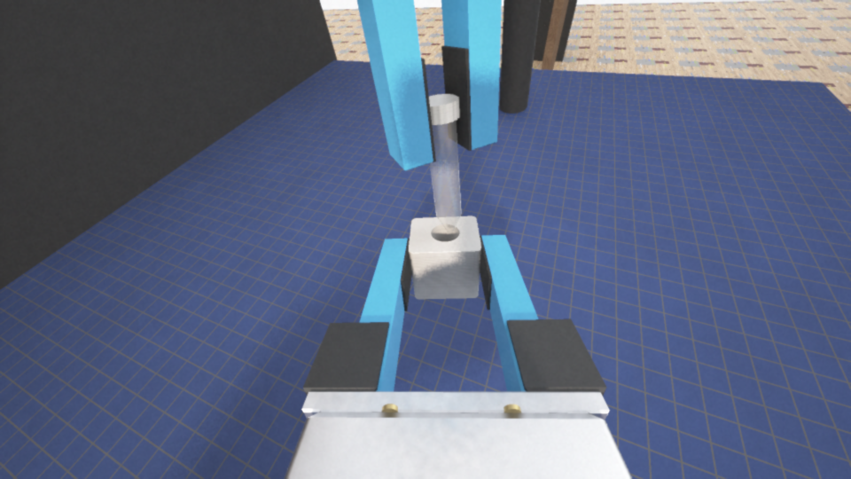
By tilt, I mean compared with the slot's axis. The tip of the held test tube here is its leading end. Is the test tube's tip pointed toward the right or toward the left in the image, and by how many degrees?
Toward the right, 3°

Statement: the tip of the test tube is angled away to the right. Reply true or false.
true

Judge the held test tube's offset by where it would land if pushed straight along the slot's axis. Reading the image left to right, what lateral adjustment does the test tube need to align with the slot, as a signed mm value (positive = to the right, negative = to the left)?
-3 mm

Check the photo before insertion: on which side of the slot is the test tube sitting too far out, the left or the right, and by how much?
The right, 3 mm

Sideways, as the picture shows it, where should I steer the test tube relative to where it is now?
Further left
